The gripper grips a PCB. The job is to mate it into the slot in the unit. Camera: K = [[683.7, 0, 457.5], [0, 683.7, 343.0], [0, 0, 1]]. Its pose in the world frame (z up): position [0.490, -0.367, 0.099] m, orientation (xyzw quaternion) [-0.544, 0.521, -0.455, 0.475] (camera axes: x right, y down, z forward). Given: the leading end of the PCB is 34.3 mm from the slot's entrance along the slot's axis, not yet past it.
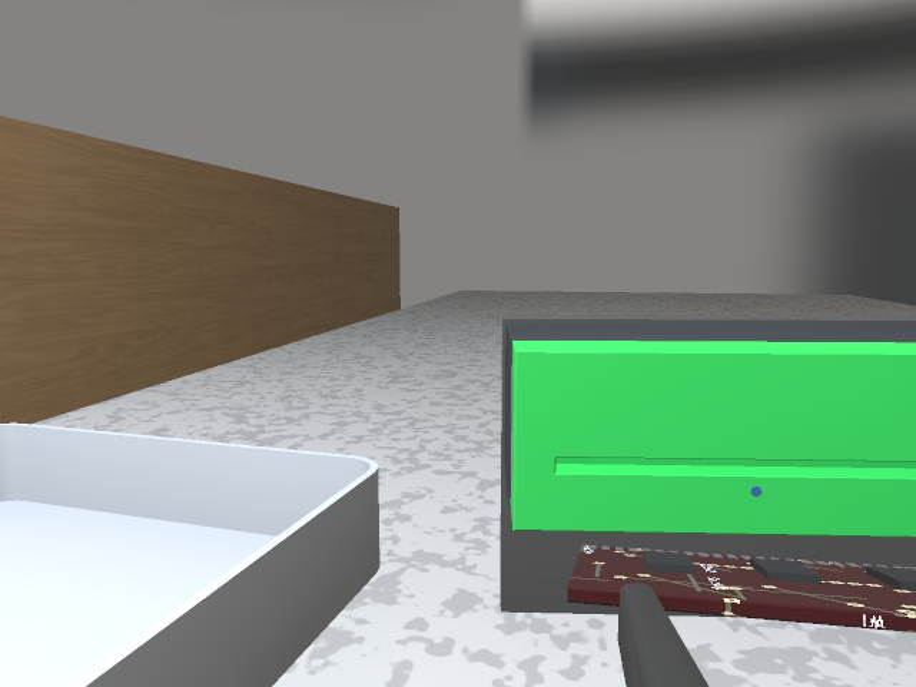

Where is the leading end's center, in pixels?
[850, 568]

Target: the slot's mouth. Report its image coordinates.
[757, 468]

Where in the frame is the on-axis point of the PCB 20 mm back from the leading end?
[907, 596]

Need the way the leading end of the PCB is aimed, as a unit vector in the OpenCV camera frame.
[0.22, 0.16, 0.96]

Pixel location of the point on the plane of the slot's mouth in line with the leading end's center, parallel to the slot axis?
[756, 486]

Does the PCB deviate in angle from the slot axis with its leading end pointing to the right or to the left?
right

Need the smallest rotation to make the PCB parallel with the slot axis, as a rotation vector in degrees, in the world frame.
[0, -17, 11]

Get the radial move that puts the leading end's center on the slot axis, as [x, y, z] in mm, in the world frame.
[0.0, 0.2, 3.8]

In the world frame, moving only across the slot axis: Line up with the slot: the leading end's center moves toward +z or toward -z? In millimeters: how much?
+z, 4 mm

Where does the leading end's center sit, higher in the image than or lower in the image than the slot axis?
lower

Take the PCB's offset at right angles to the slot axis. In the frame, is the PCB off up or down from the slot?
down

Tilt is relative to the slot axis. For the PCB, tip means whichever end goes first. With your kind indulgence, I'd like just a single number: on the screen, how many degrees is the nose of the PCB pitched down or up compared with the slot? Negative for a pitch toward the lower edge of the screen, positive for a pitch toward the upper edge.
-17°

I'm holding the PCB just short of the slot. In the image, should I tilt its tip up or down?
Up

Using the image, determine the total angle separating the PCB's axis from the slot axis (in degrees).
20°
